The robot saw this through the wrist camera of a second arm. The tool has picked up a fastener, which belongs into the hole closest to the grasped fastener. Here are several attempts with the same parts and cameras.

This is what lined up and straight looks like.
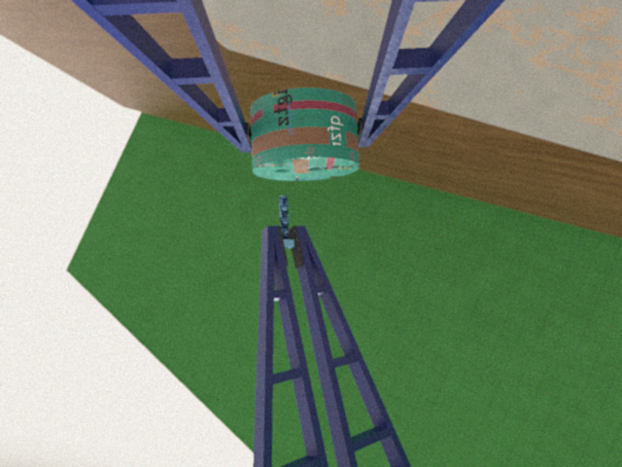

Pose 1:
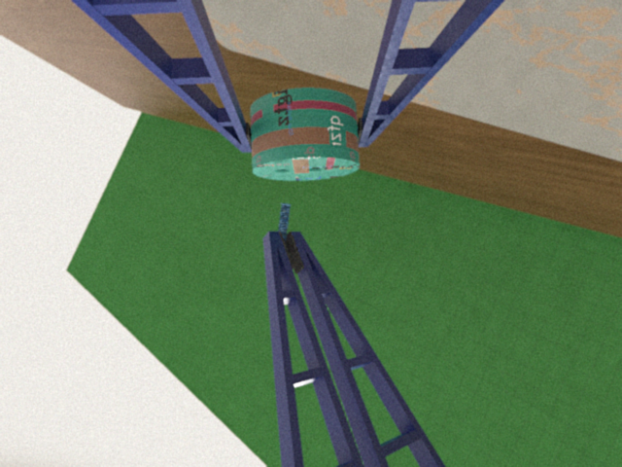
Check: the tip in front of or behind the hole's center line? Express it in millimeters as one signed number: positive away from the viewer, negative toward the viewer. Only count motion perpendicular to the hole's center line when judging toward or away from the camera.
-4.2
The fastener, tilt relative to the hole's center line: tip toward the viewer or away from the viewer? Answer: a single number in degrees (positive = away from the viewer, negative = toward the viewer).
-16
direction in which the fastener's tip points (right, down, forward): [0.14, -0.97, -0.21]

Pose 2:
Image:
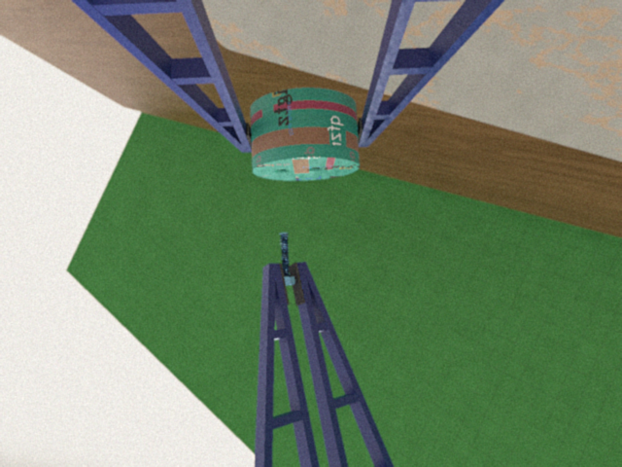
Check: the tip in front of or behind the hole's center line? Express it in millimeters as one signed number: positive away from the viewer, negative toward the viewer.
0.5
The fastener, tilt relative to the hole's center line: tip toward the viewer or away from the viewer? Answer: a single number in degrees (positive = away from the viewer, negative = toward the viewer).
0
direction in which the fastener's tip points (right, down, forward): [-0.05, -1.00, 0.05]

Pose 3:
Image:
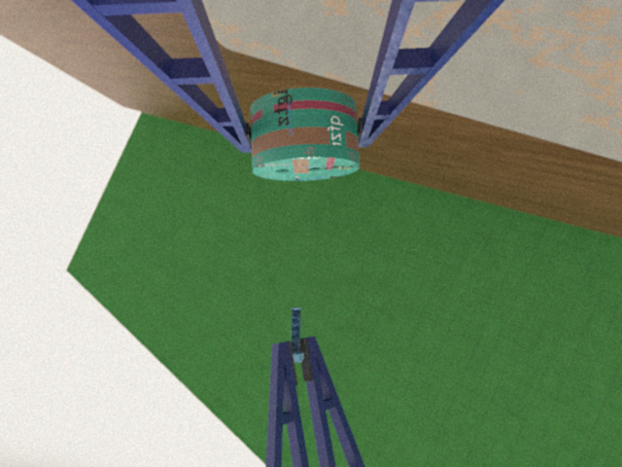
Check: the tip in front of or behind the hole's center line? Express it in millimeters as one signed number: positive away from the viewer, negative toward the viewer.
0.9
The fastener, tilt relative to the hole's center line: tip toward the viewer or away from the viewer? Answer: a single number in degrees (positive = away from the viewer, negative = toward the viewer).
0
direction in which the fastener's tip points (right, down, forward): [0.02, -1.00, 0.06]

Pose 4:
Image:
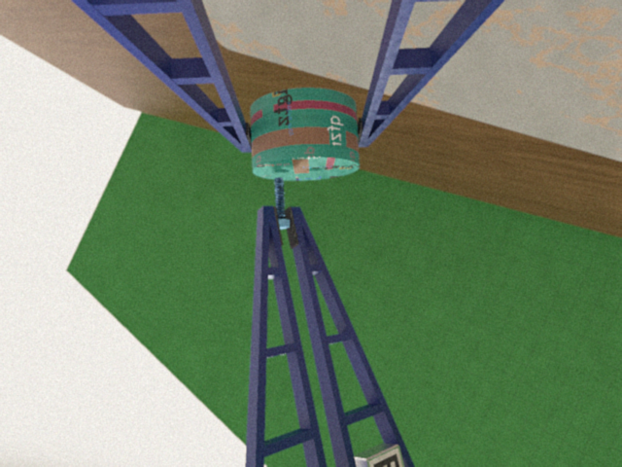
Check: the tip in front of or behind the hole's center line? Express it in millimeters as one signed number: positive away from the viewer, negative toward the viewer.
3.5
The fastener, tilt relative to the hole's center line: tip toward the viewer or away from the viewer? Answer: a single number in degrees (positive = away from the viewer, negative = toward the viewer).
4
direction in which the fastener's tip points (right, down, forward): [-0.06, -0.99, 0.12]
